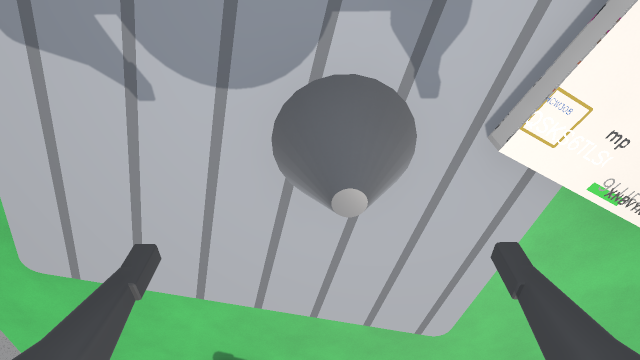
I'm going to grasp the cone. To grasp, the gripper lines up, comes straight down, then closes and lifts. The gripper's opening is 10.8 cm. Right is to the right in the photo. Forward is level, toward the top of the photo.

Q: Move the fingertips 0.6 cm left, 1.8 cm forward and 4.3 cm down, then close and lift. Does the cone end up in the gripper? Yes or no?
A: No

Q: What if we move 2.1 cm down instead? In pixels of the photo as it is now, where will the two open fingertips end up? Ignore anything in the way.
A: (181, 210) and (469, 208)

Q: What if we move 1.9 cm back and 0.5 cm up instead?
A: (168, 300) and (483, 299)
